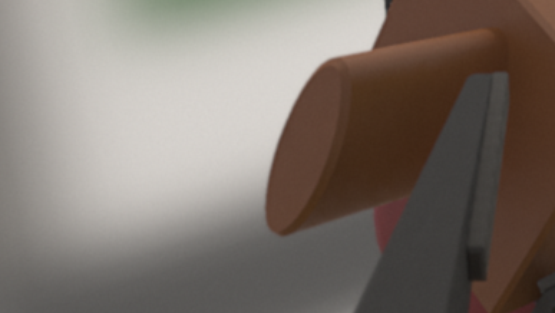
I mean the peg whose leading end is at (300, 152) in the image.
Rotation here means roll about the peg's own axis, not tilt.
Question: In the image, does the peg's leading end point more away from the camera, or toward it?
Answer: toward

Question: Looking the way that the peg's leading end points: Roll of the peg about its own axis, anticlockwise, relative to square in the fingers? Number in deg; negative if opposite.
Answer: -17

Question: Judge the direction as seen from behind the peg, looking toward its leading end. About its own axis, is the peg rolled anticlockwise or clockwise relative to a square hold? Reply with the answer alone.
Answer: clockwise
